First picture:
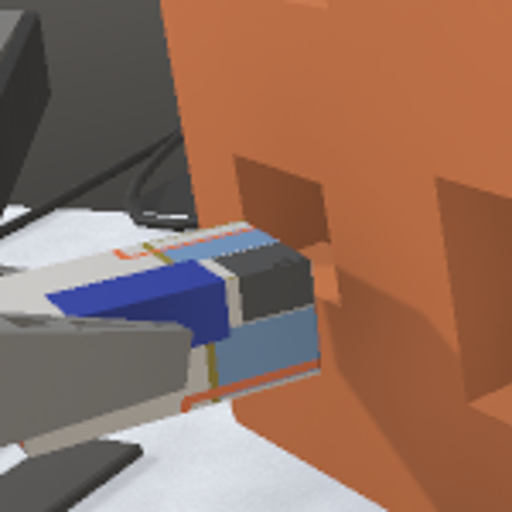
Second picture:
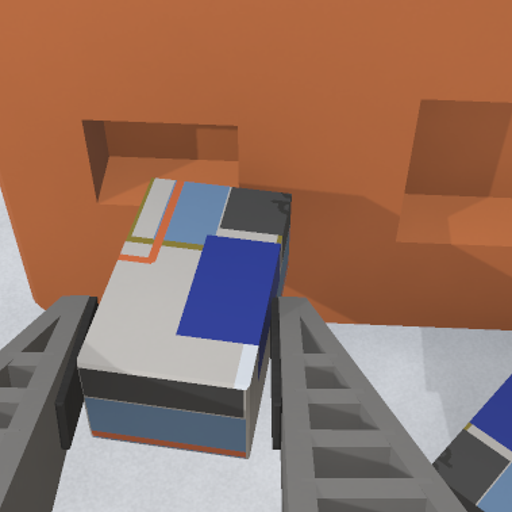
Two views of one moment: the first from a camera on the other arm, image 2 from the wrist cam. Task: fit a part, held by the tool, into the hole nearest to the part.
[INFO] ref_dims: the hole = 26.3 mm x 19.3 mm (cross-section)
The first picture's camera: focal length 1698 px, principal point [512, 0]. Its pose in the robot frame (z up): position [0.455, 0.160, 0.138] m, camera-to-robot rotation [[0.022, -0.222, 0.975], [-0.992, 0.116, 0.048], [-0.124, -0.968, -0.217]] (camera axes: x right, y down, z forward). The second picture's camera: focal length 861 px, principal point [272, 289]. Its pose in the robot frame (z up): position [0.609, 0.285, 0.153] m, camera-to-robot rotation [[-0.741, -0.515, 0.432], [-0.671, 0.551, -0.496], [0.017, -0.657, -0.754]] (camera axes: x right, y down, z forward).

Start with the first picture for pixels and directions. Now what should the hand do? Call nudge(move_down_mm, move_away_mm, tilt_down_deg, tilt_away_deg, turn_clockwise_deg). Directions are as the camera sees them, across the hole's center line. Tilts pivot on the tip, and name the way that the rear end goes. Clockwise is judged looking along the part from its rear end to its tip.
nudge(-9.0, 8.0, 6, -4, 0)

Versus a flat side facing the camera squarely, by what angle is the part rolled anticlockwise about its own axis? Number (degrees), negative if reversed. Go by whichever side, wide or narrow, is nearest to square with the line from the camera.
-21

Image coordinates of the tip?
[282, 293]

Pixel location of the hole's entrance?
[285, 227]

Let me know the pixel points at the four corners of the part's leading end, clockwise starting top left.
[246, 223], [311, 260], [321, 368], [256, 323]

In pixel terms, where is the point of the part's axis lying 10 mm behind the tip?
[218, 310]

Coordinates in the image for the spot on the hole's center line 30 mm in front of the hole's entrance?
[105, 293]

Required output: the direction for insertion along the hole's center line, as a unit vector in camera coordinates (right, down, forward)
[0.77, -0.23, 0.59]

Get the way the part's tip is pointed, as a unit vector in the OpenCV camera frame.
[0.85, -0.15, 0.51]

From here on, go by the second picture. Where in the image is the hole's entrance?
[164, 166]

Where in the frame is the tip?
[222, 222]

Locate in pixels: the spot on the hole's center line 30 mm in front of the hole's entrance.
[140, 296]

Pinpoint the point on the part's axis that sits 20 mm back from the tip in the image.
[198, 303]

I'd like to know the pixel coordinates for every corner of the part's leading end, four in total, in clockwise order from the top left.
[155, 178], [289, 193], [285, 263], [161, 248]

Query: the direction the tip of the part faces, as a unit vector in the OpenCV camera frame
[0.15, -0.69, 0.70]

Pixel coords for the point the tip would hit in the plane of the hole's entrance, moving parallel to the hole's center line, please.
[226, 191]

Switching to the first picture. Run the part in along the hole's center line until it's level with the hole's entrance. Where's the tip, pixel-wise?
[328, 275]

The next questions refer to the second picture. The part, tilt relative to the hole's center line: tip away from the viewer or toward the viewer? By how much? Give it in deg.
Away, 3 degrees

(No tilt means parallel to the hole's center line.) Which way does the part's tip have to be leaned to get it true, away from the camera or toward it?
Toward
